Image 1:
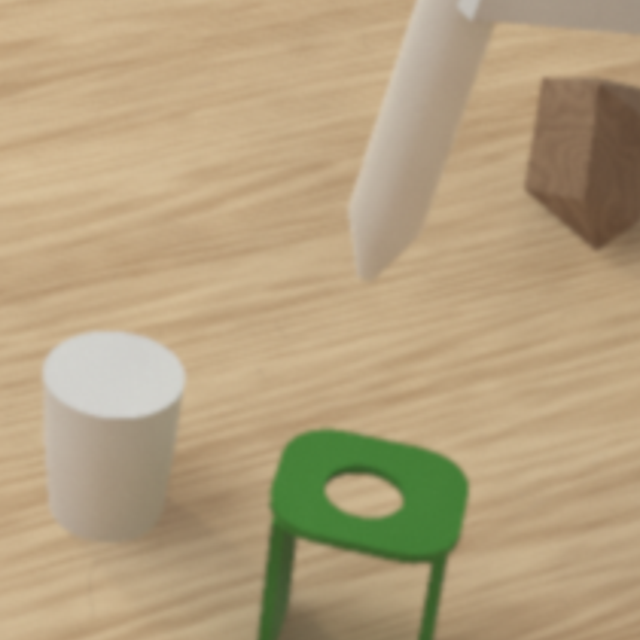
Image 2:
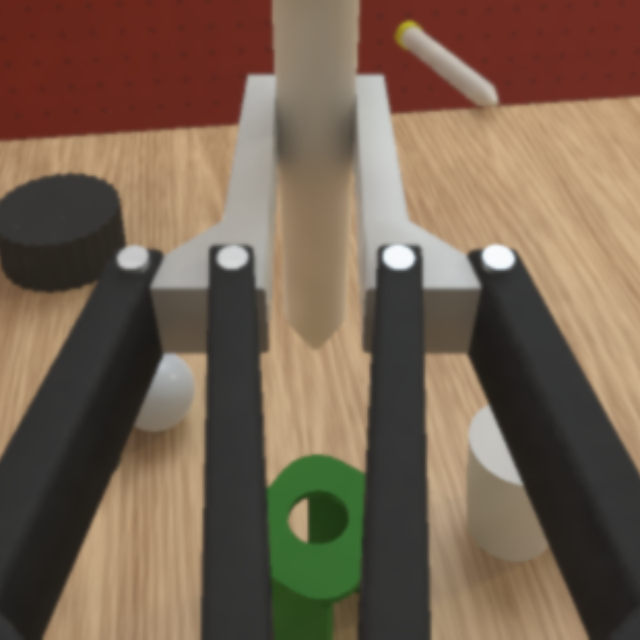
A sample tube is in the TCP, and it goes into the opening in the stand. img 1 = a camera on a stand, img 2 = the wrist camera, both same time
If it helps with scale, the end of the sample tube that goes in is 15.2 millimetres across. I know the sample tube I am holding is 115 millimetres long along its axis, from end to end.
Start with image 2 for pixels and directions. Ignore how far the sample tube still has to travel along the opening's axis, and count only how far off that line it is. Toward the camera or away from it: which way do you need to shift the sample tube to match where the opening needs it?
Toward

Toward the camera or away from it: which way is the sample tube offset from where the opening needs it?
Away

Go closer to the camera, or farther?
Closer.

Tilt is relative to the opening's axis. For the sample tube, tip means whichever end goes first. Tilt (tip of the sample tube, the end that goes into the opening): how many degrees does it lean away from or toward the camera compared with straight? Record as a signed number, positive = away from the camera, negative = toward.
11°
